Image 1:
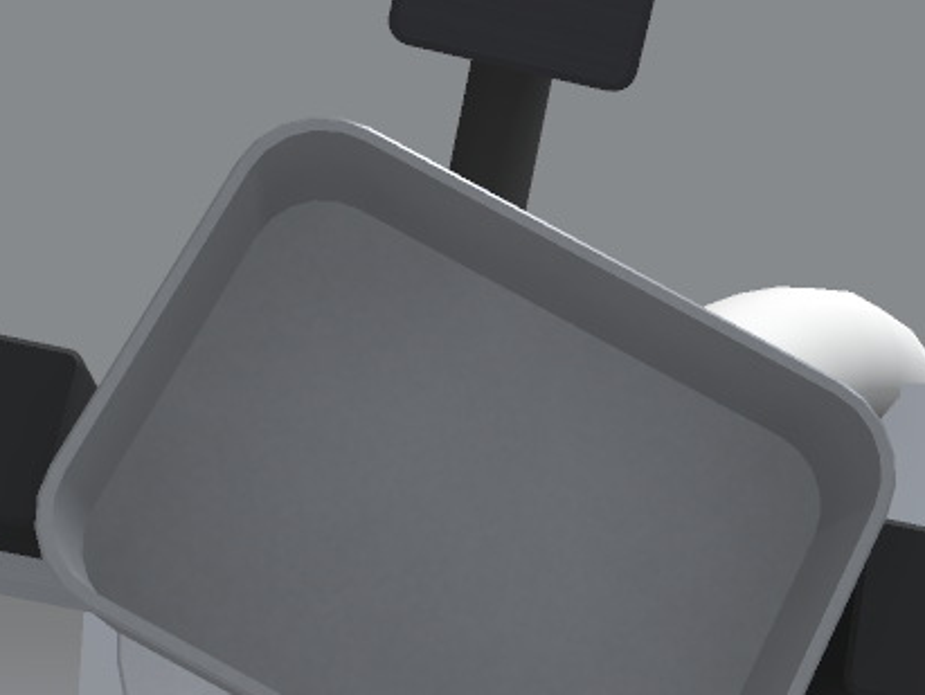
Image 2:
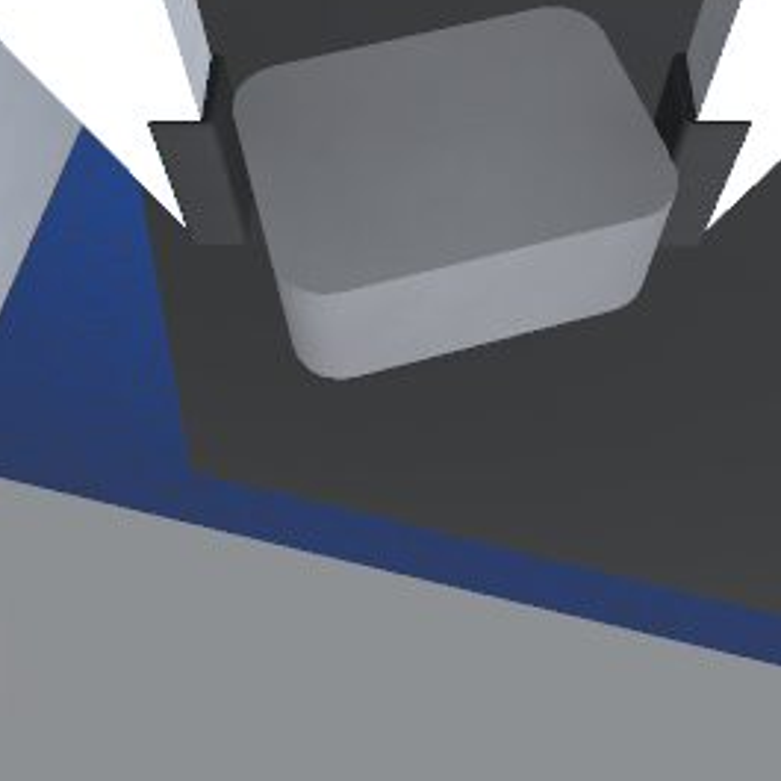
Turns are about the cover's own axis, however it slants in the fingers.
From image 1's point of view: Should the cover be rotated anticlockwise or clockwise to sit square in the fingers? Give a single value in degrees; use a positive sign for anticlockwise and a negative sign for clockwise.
17
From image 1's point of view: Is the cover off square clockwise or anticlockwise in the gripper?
clockwise
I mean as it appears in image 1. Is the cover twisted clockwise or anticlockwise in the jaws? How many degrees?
17° clockwise
